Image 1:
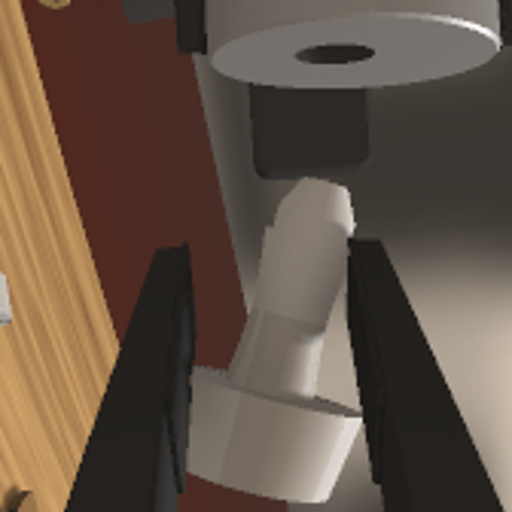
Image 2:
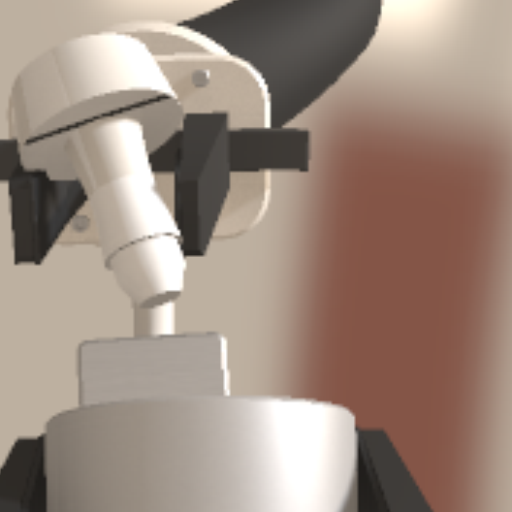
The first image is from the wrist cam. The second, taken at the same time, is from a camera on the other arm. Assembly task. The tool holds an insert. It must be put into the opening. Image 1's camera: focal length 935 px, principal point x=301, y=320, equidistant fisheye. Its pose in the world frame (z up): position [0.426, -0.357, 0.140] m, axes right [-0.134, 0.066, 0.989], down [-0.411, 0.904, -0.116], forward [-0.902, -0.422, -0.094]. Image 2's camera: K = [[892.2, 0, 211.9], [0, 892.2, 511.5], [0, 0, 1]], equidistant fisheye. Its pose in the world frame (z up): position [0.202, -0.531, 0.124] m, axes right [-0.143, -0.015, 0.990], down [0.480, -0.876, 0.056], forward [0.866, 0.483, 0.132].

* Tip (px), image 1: x=325, y=184
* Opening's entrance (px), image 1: x=334, y=54
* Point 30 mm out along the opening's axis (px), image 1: x=343, y=245
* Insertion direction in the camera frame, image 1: [-0.04, -1.00, -0.03]
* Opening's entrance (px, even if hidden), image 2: x=178, y=422
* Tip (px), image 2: x=160, y=299
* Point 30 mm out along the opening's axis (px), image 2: x=175, y=237
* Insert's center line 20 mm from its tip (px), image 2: x=122, y=193
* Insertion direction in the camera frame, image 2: [0.03, 1.00, -0.04]
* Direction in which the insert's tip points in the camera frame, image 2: [0.33, 0.94, -0.04]
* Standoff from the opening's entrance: 21.0 mm
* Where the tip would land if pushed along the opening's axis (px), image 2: x=162, y=427
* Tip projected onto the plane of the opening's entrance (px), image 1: x=318, y=47

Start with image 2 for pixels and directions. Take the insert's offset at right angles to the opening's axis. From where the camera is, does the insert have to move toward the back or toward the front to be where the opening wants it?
front

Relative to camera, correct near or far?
Near

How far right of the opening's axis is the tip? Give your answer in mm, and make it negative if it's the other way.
-2.5

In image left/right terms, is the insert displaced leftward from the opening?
Yes

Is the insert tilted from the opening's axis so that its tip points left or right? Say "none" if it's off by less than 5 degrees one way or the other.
Right

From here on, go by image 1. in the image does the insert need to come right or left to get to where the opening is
right

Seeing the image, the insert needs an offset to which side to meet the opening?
The right
